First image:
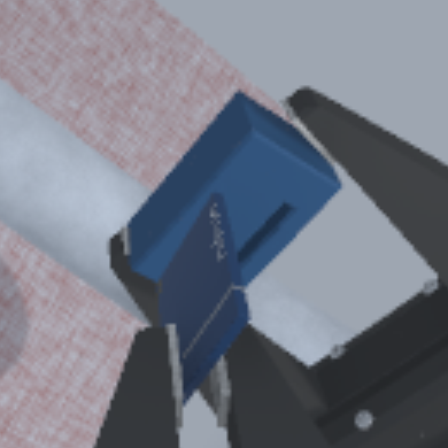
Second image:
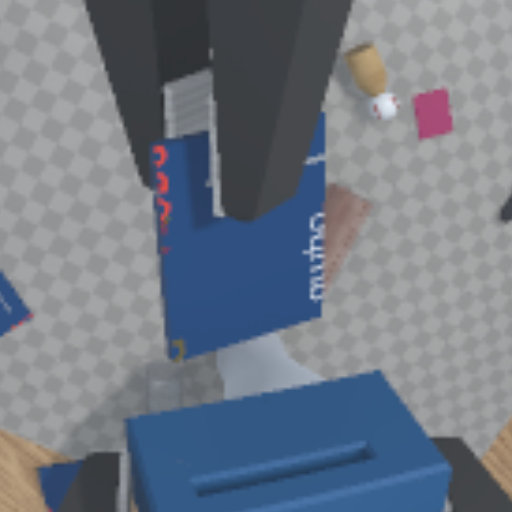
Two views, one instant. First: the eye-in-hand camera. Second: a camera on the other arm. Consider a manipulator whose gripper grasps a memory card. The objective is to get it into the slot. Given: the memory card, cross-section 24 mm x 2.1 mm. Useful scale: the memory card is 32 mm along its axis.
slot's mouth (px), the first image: (251, 247)
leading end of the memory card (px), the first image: (188, 240)
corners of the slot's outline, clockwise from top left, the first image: (284, 204), (293, 209), (219, 287), (210, 283)
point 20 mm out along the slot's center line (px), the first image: (268, 312)
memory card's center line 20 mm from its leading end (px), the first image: (199, 314)
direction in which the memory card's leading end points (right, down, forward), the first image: [-0.04, -0.52, 0.85]
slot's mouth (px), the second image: (284, 468)
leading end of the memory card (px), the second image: (246, 336)
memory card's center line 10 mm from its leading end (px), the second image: (245, 277)
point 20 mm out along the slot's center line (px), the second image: (288, 346)
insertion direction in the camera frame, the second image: [0.02, 0.89, 0.45]
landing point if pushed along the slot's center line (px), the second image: (247, 392)
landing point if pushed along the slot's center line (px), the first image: (183, 209)

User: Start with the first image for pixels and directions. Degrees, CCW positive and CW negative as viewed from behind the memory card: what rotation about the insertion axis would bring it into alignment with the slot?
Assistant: -11°

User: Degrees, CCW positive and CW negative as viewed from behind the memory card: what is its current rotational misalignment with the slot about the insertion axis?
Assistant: 11°

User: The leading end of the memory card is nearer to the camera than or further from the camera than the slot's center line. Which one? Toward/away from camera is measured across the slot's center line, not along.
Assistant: nearer

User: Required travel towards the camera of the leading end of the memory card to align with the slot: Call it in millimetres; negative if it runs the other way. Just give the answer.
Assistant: -13.4

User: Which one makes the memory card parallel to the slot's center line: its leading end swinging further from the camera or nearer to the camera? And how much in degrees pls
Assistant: further, 1°

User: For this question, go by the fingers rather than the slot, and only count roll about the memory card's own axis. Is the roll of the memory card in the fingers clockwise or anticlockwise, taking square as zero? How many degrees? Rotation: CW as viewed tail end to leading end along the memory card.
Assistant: clockwise, 25°
